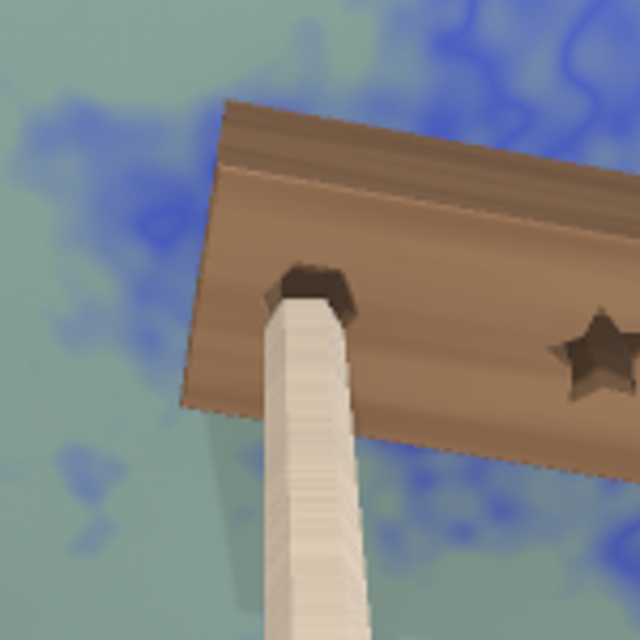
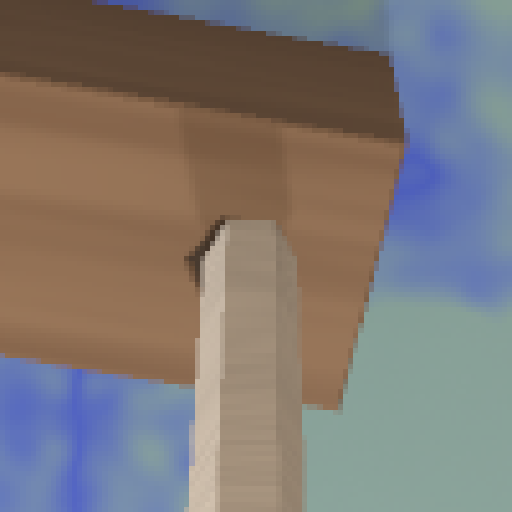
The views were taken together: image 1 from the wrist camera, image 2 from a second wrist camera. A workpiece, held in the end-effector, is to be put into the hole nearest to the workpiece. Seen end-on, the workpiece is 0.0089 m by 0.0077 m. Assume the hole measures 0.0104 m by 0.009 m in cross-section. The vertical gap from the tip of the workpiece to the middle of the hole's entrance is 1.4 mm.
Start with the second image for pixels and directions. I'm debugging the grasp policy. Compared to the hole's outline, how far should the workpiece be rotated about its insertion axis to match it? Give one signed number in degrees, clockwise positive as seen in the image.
10°
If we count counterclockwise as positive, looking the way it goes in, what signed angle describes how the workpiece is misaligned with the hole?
10°
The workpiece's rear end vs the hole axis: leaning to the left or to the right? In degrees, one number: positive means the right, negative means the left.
-1
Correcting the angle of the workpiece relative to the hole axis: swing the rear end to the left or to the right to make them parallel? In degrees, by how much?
1 degree right
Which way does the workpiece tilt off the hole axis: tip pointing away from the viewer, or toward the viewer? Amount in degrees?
2 degrees away
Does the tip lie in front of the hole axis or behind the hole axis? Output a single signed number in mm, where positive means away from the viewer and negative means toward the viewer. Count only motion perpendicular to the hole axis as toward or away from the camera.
-1.8
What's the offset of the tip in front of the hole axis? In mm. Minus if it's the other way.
1.8
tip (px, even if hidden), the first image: [303, 328]
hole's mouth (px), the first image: [310, 307]
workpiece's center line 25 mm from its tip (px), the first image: [308, 437]
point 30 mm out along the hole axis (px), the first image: [311, 430]
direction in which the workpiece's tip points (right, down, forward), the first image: [0.00, -0.63, 0.78]
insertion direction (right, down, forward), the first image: [0.02, -0.61, 0.80]
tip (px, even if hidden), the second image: [250, 256]
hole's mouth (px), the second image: [242, 267]
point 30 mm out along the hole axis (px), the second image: [245, 423]
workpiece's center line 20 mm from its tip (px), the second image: [249, 350]
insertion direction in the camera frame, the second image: [0.02, -0.61, 0.80]
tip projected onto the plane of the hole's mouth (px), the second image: [250, 250]
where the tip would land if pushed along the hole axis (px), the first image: [303, 323]
